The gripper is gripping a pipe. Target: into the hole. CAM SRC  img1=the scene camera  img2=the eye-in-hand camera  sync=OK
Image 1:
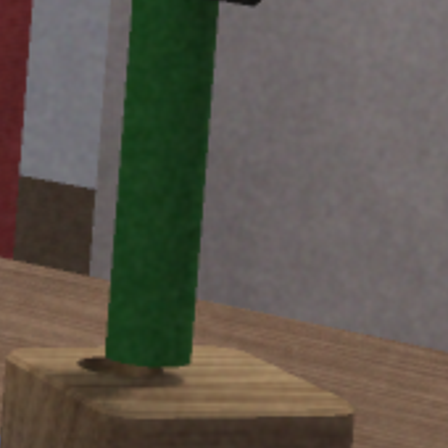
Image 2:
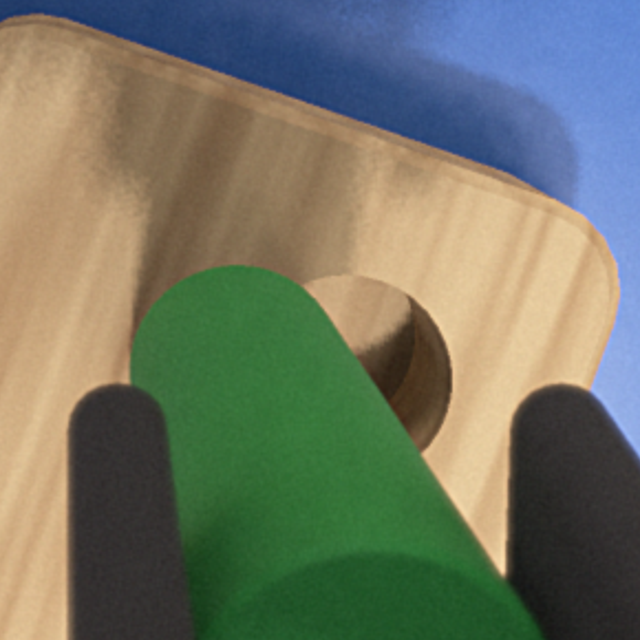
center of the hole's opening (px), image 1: (119, 366)
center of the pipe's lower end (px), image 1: (147, 358)
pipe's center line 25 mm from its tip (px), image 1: (157, 228)
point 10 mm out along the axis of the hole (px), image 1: (123, 315)
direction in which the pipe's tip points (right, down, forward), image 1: [-0.08, 1.00, 0.02]
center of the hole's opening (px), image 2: (346, 380)
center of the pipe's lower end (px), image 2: (236, 371)
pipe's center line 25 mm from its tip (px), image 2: (261, 437)
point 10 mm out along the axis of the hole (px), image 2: (360, 405)
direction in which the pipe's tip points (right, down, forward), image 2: [0.00, -0.07, 1.00]
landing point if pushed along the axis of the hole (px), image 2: (233, 363)
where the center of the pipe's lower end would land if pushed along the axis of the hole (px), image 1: (146, 376)
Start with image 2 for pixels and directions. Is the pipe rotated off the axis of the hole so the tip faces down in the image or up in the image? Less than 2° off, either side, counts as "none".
none
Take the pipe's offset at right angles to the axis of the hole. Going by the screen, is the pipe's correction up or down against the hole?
The correction is down on the screen.
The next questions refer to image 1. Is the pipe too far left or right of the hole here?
right
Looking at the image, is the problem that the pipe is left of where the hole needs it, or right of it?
It's right of it.
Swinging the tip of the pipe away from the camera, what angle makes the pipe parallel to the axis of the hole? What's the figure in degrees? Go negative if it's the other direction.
0.0
